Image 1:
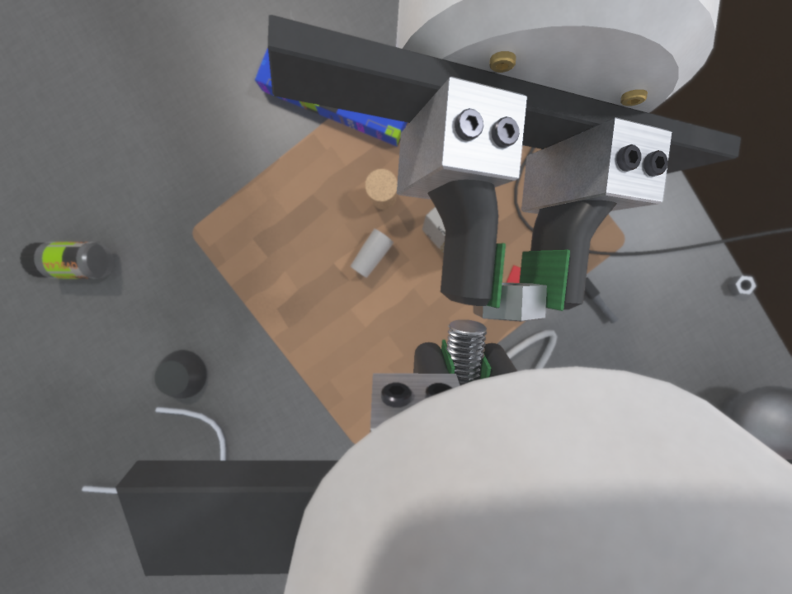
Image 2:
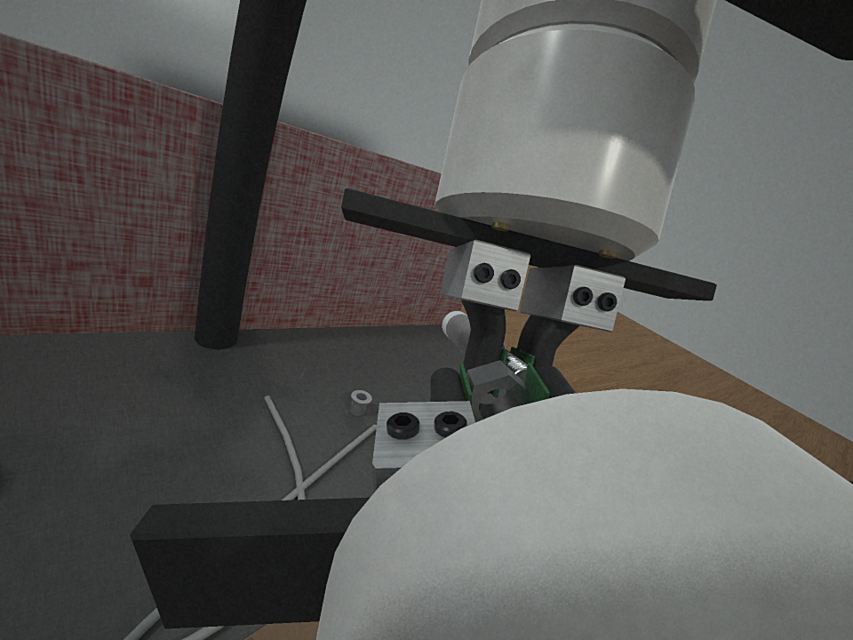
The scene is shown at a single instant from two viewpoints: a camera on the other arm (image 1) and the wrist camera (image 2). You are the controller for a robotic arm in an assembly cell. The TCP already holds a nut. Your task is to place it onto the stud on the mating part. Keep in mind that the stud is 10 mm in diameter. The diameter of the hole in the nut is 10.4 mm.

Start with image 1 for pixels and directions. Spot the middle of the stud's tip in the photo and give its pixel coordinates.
[467, 325]
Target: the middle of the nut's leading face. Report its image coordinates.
[507, 316]
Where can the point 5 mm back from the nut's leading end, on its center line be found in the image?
[508, 297]
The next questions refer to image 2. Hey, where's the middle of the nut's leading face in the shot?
[489, 388]
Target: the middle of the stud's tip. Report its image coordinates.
[525, 384]
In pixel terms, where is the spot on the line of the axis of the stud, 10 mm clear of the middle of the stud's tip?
[540, 397]
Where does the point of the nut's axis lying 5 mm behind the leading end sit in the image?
[494, 398]
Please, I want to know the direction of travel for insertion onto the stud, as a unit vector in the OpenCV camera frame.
[-0.15, -0.18, 0.97]
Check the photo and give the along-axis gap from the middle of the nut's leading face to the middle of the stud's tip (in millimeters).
1.9
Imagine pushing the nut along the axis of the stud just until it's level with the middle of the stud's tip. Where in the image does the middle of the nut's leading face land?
[487, 386]
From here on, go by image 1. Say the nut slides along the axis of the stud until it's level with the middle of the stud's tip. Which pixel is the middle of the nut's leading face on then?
[506, 322]
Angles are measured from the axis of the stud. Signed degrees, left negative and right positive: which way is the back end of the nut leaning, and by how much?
-4.2°
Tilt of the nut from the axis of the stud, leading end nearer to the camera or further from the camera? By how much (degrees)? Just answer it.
10.7° nearer
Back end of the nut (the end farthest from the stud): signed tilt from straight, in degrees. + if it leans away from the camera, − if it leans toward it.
10.7°
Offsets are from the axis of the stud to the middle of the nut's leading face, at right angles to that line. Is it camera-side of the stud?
No.
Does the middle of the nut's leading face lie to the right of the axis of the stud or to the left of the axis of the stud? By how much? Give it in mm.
9.7 mm right
